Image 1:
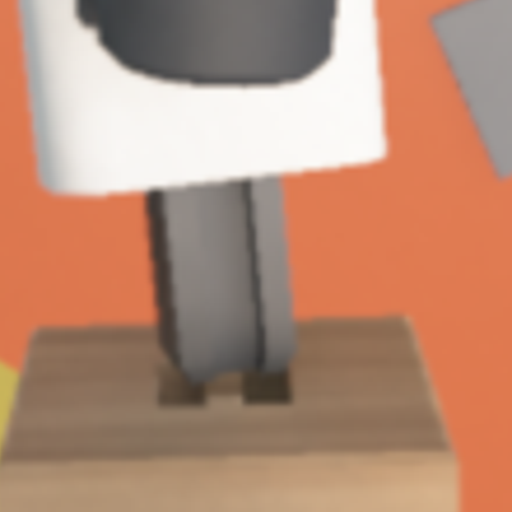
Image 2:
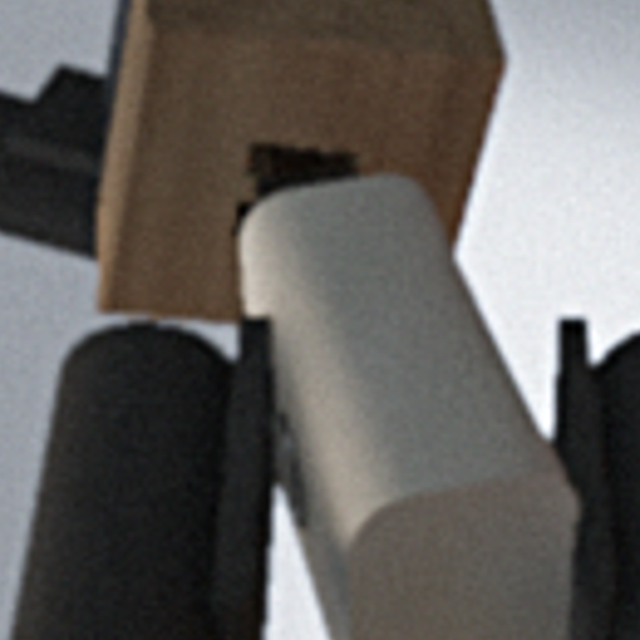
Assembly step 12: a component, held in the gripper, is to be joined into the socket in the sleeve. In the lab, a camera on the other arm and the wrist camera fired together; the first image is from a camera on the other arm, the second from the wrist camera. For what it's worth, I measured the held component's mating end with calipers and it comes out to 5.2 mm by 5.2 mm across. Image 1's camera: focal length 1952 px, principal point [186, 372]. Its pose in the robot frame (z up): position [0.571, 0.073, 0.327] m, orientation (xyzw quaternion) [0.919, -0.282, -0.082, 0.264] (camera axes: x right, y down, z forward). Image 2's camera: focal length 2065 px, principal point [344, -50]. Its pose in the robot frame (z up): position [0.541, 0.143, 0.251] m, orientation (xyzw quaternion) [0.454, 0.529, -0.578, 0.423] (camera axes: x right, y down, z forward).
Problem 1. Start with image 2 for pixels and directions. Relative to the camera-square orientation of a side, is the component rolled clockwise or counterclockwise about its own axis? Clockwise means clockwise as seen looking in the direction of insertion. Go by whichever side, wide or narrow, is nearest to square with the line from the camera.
Clockwise

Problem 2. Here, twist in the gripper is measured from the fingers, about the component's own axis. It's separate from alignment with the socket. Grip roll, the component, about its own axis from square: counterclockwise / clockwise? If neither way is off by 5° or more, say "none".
none

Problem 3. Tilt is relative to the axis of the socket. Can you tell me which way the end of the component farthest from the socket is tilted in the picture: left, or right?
Right

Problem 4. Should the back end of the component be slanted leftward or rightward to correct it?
It should be slanted leftward.

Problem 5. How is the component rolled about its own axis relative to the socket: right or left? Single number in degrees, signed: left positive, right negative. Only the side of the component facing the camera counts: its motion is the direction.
+12.7

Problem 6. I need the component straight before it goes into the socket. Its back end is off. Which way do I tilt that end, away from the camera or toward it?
Away from the camera.

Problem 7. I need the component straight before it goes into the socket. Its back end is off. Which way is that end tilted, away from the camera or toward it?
Toward the camera.

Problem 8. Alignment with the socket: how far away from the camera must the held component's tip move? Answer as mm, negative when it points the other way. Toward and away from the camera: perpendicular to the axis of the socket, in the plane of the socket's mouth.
0

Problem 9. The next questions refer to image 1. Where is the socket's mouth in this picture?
[222, 382]

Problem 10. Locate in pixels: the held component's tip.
[228, 368]

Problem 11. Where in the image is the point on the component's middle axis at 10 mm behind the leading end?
[206, 146]

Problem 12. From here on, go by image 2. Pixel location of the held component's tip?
[301, 205]

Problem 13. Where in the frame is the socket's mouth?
[298, 194]

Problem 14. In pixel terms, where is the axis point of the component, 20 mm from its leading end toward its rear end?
[398, 453]

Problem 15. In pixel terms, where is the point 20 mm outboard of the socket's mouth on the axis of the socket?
[329, 459]

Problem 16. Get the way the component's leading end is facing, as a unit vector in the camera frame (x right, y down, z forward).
[-0.23, -0.44, 0.87]

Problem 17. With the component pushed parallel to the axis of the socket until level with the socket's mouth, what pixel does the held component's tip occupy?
[300, 199]

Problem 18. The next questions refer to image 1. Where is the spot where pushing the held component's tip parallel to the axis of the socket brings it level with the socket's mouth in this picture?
[228, 380]
